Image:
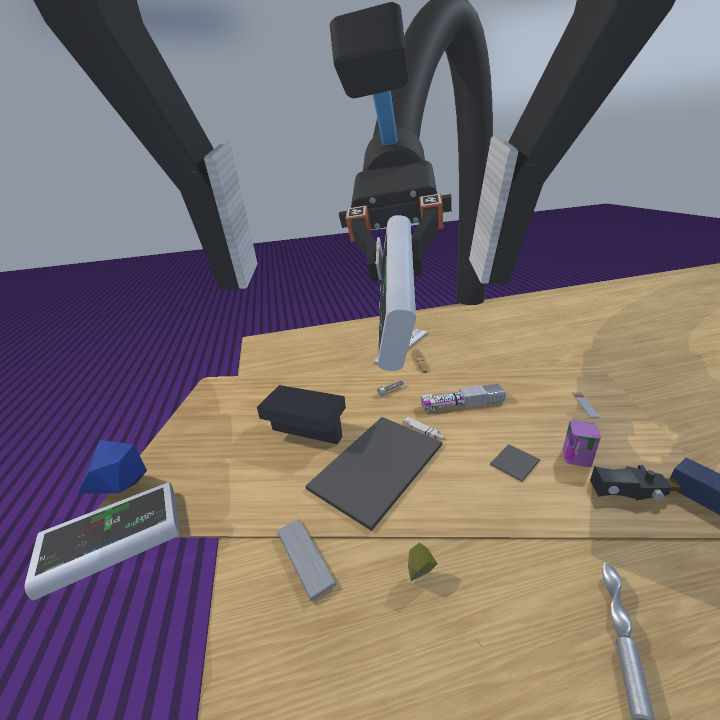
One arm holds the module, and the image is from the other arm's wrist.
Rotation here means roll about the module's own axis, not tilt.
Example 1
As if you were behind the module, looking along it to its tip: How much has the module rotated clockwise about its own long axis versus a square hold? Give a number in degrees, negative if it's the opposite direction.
-16
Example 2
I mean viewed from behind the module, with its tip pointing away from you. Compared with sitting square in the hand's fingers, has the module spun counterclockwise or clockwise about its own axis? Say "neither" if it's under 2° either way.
Counterclockwise
